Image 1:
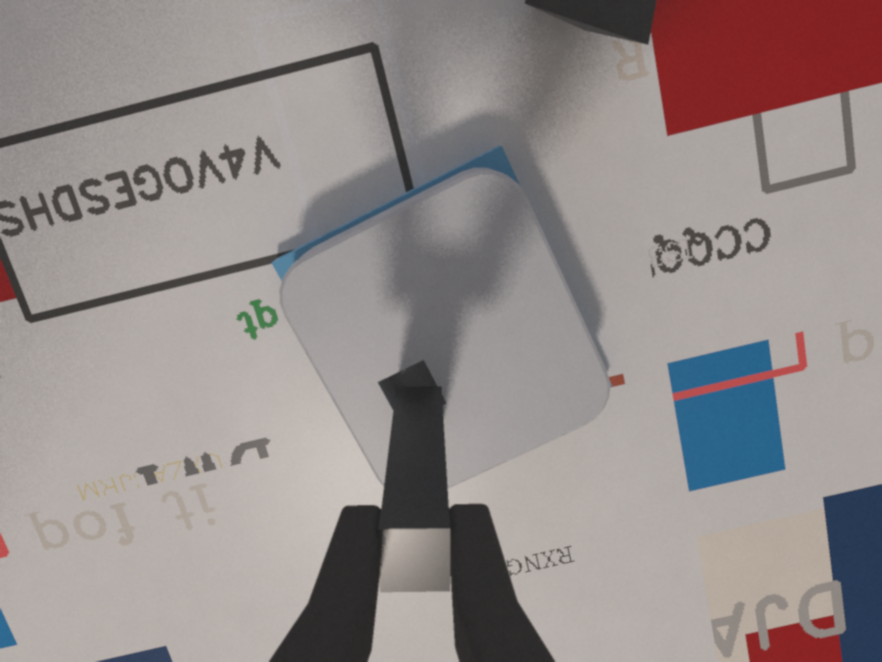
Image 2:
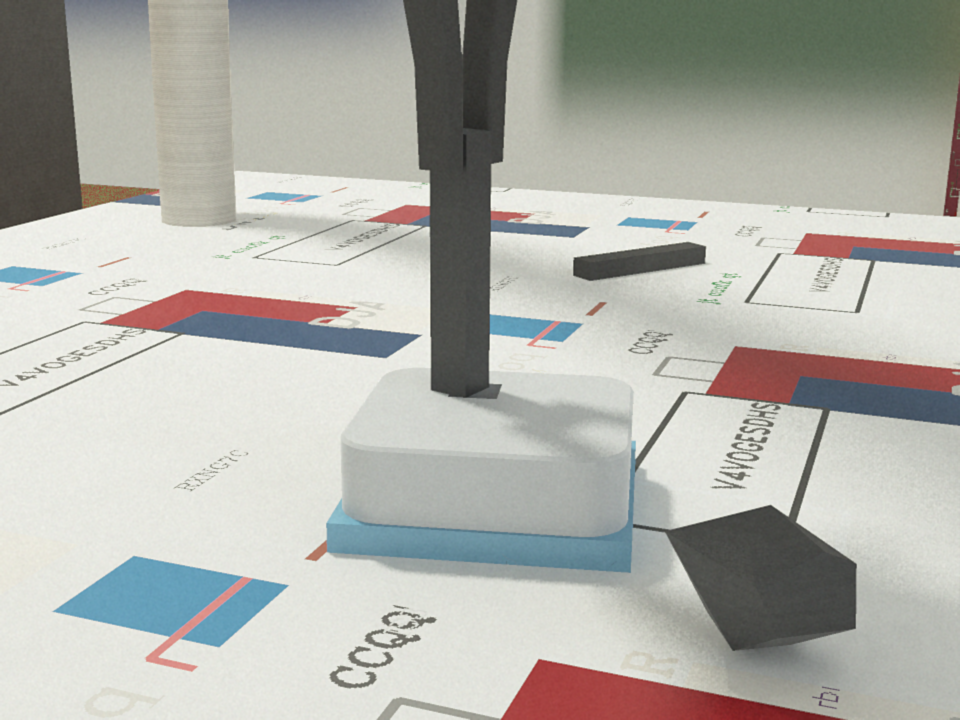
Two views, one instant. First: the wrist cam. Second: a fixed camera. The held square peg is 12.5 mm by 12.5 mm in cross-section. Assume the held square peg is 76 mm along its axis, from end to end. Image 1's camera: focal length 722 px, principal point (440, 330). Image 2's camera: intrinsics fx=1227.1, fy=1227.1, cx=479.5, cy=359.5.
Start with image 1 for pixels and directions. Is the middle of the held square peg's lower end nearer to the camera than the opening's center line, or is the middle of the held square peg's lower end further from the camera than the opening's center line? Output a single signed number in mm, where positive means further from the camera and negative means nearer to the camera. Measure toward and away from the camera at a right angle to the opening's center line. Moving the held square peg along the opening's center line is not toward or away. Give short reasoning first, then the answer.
Image 1: tip at (419, 407), opening at (412, 392)
Image 2: tip at (460, 388), opening at (475, 390)
Let g be the gap along the axis, d the offset away from image 1's camera, and s the offset to the right in image 1
s ≈ 2.1 mm
In image 1 it looks 4.0 mm out along the axis: 0.34 g + 0.94 d - 0.01 s = 4.0
In image 2 it looks 0.4 mm out along the axis: 0.95 g + 0.19 d - 0.25 s = 0.4
Solving: g = 0.1 mm, d = 4.2 mm
=> 4.2
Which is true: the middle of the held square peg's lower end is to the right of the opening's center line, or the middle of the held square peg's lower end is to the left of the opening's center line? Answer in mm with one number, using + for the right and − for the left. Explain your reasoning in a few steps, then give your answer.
Tip at (419, 407), opening at (412, 392)
Gap along the axis ≈ 0.2 mm
Pushed straight in, it lands at (419, 407)
Its miss has a component of 7.4 px to the right
Scale that way ≈ 3.61 px/mm
Offset = 7.4 / 3.61 = 2.0 mm
=> 2.0
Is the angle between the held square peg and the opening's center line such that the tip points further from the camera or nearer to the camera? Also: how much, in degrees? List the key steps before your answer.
If it were straight, the held square peg would be seen about 21° from end-on
It's seen about 21° from end-on
Its tail end leans 21 - 21 = 0°
=> 0 degrees
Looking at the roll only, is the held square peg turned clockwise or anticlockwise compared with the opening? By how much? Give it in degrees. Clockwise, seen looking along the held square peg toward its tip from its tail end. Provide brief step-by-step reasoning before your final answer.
Across its tip, its midline runs from (396, 408) to (441, 407)
Matched to the opening, that would run from (399, 417) to (439, 398)
So it's rolled about 26° clockwise
=> 26 degrees clockwise
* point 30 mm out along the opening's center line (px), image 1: (409, 435)
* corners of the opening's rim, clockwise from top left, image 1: (377, 382), (423, 359), (446, 403), (401, 425)
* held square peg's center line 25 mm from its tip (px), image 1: (418, 444)
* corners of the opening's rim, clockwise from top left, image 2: (455, 381), (502, 384), (496, 399), (447, 396)
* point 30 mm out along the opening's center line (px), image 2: (476, 291)
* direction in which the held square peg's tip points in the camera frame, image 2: [-0.01, 0.96, 0.29]
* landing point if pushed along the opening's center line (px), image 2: (460, 389)
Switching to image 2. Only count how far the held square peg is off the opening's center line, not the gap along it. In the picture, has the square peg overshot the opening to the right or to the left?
It has overshot to the left.
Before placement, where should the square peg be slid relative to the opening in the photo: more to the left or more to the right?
It should be slid more to the right.
